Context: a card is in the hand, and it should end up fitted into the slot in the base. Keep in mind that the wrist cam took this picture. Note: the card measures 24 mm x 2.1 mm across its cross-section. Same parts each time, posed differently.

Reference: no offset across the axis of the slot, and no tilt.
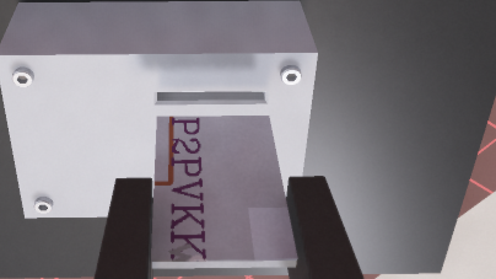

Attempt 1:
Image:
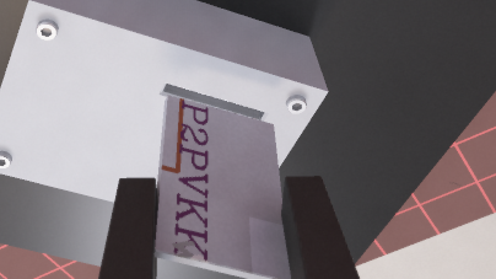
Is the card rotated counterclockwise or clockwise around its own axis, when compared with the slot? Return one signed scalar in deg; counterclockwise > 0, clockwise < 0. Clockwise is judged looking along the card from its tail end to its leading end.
2
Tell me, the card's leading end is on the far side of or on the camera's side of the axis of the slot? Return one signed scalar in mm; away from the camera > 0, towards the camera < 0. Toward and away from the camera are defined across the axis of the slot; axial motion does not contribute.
-5.0
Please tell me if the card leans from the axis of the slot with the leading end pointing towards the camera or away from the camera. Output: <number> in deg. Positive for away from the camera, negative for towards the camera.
-6
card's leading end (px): [219, 112]
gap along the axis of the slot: 7.7 mm

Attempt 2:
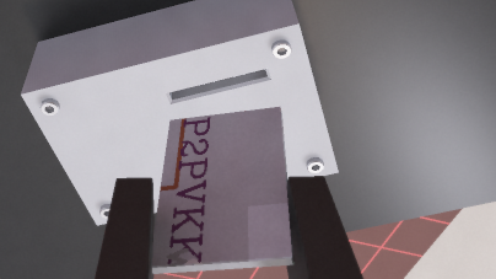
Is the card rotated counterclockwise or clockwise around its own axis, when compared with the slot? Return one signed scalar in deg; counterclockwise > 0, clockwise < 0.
-2
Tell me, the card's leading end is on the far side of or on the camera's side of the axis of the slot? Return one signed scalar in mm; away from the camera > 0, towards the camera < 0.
-6.4
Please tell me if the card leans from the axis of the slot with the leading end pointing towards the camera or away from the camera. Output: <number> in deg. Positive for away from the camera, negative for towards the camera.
-1
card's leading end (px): [225, 116]
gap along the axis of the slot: 15.9 mm

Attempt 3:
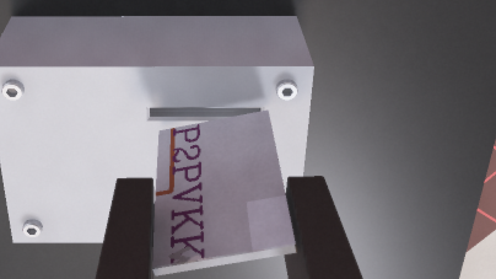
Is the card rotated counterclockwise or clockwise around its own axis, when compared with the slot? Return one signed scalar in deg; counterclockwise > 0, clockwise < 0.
13
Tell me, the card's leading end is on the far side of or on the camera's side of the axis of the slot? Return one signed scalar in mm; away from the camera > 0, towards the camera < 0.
0.9
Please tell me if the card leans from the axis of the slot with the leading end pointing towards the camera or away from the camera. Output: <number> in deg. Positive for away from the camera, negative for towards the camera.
0
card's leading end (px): [214, 123]
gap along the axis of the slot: 2.1 mm

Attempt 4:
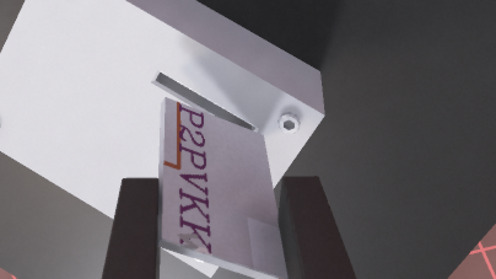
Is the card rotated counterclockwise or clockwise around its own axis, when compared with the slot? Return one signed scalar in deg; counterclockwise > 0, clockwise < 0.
-1
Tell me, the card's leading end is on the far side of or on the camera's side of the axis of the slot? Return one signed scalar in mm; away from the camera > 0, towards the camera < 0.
0.1
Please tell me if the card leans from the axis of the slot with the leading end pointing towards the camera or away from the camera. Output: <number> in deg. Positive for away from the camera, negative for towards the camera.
-11
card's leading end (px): [213, 118]
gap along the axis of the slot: 4.0 mm
